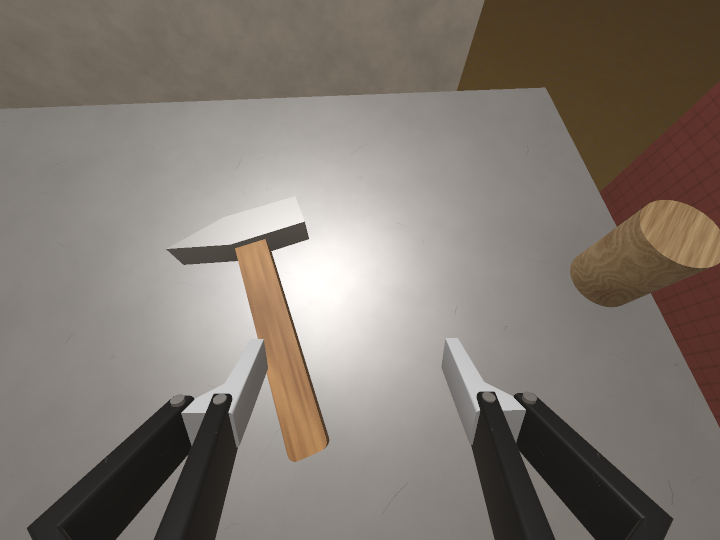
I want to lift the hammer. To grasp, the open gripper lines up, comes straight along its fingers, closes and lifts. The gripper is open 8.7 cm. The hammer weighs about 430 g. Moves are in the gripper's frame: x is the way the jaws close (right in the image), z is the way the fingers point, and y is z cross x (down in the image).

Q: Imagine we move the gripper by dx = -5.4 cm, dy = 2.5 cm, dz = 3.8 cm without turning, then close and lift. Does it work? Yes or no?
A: No

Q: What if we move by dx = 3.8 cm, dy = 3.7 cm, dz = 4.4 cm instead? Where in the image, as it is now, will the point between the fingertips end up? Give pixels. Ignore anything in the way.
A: (411, 354)

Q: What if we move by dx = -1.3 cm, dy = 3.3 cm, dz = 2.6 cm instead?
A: (333, 368)
